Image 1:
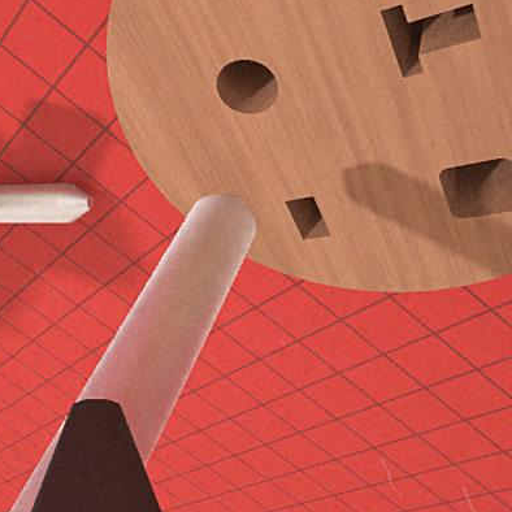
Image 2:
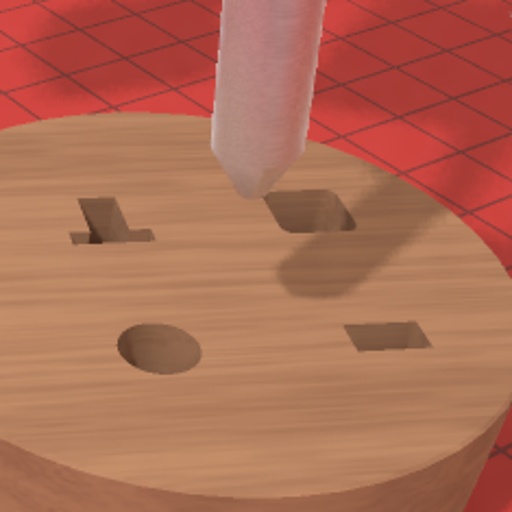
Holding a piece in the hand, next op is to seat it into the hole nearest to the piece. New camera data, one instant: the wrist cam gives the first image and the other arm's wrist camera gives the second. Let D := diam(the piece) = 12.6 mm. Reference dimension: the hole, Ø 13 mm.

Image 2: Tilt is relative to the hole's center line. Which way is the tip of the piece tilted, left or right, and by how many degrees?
Right, 6 degrees
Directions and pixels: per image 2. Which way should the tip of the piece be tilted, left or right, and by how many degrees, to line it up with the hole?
Left, 6 degrees
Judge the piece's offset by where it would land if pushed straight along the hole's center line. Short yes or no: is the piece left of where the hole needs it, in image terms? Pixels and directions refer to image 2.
No
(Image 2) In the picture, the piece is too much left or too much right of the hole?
Too much right
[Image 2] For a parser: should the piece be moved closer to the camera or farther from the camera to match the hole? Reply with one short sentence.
It should be moved closer to the camera.
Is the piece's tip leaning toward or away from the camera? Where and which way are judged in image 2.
It's leaning away from the camera.
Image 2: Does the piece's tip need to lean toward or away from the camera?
It needs to lean toward the camera.
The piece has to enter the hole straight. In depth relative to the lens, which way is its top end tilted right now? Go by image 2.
Toward the lens
